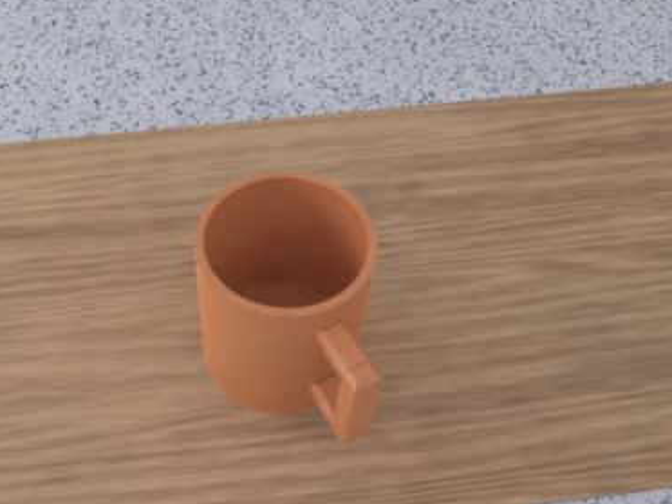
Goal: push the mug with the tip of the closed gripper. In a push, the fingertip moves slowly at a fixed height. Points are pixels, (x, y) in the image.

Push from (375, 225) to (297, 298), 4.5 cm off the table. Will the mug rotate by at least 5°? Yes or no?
No
